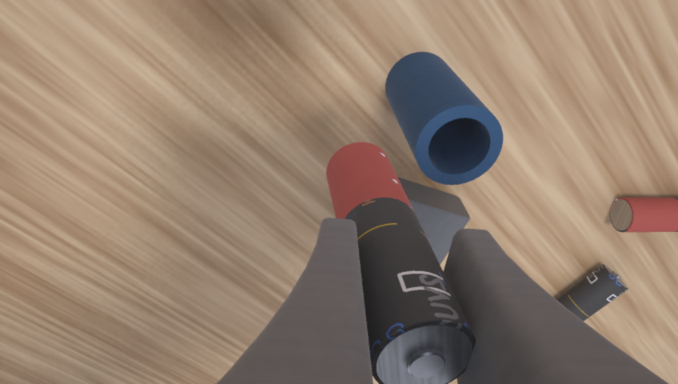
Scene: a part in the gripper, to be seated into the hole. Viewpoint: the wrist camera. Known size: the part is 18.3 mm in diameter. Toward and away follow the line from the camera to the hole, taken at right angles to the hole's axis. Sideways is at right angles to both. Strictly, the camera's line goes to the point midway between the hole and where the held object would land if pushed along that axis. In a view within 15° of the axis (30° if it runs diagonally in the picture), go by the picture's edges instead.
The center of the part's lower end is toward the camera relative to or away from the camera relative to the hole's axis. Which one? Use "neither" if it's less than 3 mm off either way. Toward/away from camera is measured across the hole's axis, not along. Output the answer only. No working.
Toward
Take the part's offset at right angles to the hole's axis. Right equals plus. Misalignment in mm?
-30.8 mm
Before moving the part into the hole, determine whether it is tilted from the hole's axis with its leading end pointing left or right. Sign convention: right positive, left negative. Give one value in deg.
-3
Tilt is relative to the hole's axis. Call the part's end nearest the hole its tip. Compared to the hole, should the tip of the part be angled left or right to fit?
Right.
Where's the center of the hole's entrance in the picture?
(459, 147)
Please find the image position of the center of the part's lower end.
(358, 170)
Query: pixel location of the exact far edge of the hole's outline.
(468, 171)
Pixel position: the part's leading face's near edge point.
(344, 145)
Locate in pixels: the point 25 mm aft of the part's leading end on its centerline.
(376, 221)
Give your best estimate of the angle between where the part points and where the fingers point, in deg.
8°
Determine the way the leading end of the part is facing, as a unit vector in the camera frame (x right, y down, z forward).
[-0.14, -0.52, 0.84]
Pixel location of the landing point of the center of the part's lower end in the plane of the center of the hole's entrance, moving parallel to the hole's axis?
(349, 135)
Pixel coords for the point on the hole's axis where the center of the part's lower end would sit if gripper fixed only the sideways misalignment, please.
(482, 182)
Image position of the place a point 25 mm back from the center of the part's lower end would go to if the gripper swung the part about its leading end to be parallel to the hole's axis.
(370, 222)
